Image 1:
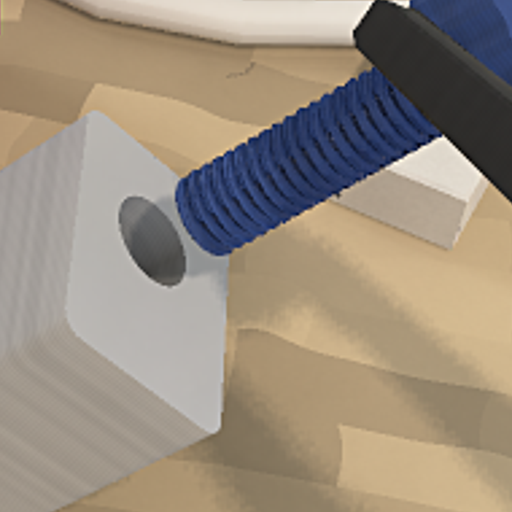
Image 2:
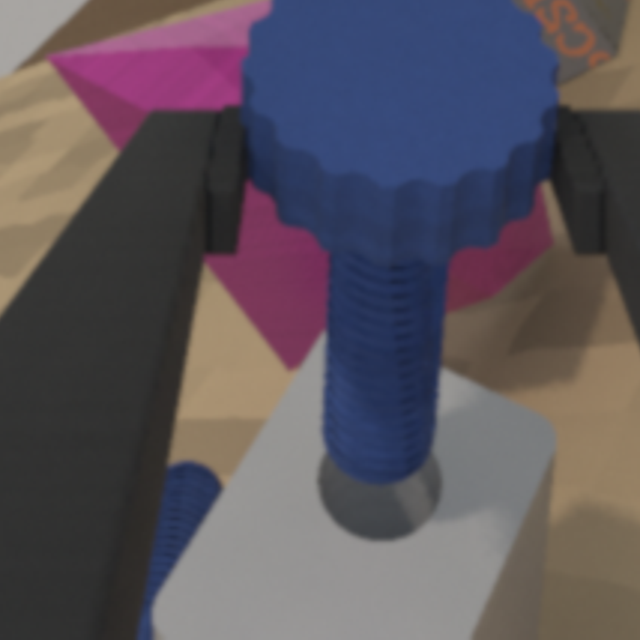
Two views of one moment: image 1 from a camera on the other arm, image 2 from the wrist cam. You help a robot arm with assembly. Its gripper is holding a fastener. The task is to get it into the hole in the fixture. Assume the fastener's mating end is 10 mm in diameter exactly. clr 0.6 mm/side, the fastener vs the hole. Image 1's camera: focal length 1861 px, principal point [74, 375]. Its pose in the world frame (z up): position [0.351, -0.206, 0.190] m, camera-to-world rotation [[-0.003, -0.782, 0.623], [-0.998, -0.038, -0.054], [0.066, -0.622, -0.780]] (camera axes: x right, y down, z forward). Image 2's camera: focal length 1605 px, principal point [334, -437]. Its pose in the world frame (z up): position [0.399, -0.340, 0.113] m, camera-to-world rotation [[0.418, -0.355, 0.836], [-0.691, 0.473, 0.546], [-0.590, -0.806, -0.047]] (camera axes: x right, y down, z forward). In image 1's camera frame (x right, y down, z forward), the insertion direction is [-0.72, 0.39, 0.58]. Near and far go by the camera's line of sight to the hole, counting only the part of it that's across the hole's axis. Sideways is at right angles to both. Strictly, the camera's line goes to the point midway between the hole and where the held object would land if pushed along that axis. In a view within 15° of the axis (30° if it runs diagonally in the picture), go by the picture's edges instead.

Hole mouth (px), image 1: [152, 240]
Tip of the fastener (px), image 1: [202, 217]
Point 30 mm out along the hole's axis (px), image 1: [370, 114]
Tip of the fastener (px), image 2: [378, 434]
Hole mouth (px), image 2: [379, 479]
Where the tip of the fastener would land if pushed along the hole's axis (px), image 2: [377, 486]
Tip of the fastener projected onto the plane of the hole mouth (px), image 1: [153, 245]

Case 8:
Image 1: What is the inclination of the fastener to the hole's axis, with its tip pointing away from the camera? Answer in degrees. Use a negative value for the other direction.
-1

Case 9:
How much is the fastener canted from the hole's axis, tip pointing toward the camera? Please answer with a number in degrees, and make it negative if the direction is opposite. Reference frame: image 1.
1

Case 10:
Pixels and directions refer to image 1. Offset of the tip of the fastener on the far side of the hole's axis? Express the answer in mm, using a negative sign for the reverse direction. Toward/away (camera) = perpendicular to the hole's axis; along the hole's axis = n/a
0

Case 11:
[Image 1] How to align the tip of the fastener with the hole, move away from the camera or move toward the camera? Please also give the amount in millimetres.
0 mm

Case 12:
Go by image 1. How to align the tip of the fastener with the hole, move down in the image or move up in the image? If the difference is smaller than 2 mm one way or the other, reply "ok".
ok

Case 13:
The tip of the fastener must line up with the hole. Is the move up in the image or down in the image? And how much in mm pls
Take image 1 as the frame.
Up, 1 mm

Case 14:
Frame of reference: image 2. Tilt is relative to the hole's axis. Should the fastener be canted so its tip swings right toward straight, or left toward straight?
Right
